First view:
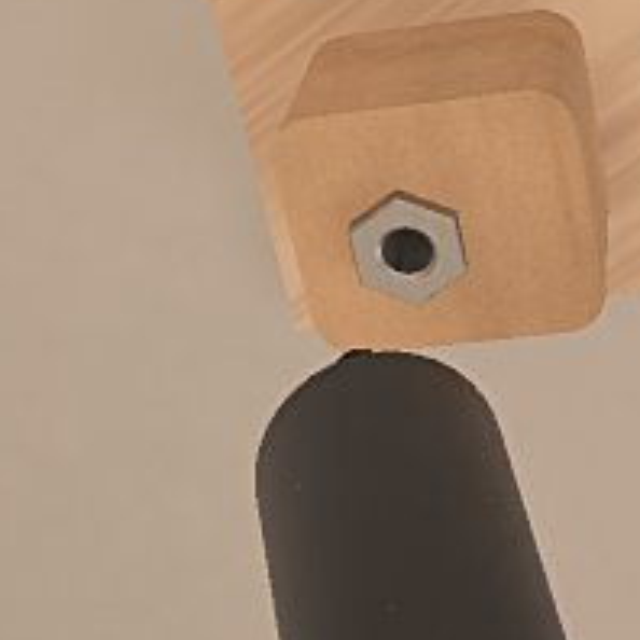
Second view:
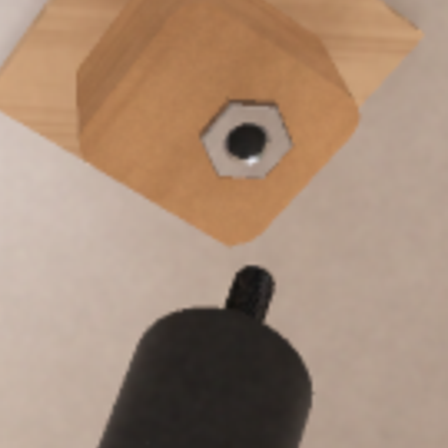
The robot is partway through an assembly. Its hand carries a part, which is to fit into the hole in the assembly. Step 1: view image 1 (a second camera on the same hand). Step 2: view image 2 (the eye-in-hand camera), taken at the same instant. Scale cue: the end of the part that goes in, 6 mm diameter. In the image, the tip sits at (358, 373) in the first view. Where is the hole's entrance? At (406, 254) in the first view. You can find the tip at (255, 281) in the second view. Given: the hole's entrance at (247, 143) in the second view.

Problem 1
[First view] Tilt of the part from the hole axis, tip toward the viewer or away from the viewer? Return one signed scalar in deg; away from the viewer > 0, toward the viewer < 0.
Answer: 17
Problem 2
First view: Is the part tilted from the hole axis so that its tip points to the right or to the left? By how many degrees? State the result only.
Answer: 11 degrees left
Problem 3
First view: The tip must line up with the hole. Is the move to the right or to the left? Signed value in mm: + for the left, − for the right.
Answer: -1.8
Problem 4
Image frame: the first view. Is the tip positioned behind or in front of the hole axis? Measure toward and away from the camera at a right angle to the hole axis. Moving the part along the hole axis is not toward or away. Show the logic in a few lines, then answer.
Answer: The first view: tip at (358, 373), hole at (406, 254)
The second view: tip at (255, 281), hole at (247, 143)
Let g be the gap along the axis, d the offset away from the first view's camera, and s the offset to the right in the first view
s ≈ -1.8 mm
In the first view it looks 13.4 mm out along the axis: 0.54 g + 0.84 d + 0.01 s = 13.4
In the second view it looks -5.2 mm across the axis (right is positive): 0.98 d - 0.18 s = -5.2
Solving: g = 33.6 mm, d = -5.6 mm
Final answer: in front
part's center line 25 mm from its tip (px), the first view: (383, 477)
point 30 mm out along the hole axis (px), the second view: (280, 241)
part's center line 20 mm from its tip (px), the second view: (226, 364)
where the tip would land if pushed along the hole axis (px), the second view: (222, 166)
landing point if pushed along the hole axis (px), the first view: (402, 213)
